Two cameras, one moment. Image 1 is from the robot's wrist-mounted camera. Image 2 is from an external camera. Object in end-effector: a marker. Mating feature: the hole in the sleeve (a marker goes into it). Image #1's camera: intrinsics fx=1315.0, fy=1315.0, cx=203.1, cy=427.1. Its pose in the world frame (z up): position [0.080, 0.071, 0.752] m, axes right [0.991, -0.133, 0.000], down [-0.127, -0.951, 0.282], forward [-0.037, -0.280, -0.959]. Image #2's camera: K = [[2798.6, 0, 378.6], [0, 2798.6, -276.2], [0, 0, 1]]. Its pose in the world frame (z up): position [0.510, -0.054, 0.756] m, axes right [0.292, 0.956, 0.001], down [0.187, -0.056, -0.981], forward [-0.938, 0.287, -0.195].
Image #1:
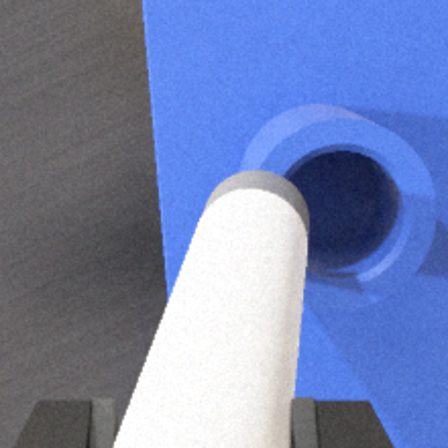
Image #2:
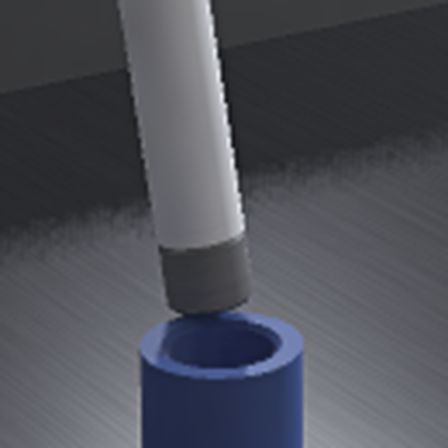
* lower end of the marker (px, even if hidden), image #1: (256,221)
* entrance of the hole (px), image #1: (341,216)
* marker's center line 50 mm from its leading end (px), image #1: (227,348)
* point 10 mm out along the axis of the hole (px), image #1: (348,225)
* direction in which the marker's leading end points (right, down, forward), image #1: [0.10, -0.40, 0.91]
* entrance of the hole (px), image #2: (221,343)
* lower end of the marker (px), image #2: (211,303)
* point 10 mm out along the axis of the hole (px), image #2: (221,285)
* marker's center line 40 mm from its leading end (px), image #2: (174,70)
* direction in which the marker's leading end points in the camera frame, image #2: [0.14, 0.98, 0.12]
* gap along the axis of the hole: 2.1 mm
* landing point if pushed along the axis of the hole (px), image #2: (211,315)
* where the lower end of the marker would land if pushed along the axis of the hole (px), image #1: (256,218)
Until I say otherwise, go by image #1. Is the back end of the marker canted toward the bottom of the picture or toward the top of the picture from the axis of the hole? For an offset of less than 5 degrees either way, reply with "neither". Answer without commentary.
down
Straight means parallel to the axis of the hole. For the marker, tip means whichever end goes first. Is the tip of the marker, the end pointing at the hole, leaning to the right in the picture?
Yes
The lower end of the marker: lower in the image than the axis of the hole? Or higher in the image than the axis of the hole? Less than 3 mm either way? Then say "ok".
ok
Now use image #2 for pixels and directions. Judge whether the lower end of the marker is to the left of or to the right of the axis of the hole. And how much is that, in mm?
left, 1.6 mm
